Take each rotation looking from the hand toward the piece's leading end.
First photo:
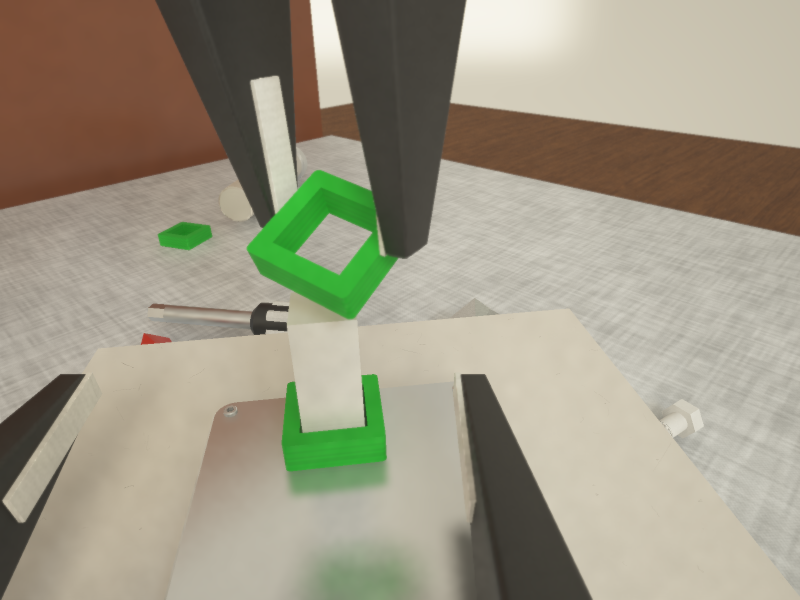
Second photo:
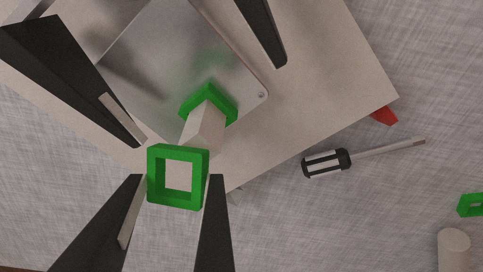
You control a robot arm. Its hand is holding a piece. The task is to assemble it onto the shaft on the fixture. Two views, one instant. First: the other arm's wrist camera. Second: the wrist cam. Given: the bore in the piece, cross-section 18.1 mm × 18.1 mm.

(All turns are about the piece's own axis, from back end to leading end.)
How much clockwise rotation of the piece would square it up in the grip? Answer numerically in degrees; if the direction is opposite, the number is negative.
-4.1
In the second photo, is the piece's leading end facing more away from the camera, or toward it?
away
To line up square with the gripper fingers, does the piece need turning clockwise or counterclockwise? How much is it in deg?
counterclockwise, 4.1°
